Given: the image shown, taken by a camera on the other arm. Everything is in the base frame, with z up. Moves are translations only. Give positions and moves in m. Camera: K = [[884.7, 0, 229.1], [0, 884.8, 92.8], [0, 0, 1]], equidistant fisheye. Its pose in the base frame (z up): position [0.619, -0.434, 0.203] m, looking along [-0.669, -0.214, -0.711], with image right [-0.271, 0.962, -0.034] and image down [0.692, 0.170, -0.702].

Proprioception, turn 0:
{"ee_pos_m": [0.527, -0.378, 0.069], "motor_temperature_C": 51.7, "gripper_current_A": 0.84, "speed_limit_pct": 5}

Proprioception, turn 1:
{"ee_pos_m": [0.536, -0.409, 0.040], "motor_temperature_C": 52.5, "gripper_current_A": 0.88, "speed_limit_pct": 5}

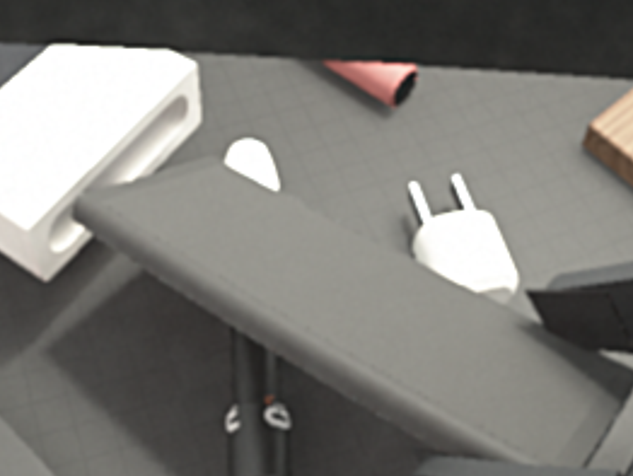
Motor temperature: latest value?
52.5 C

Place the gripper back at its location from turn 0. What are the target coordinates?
[0.527, -0.378, 0.069]
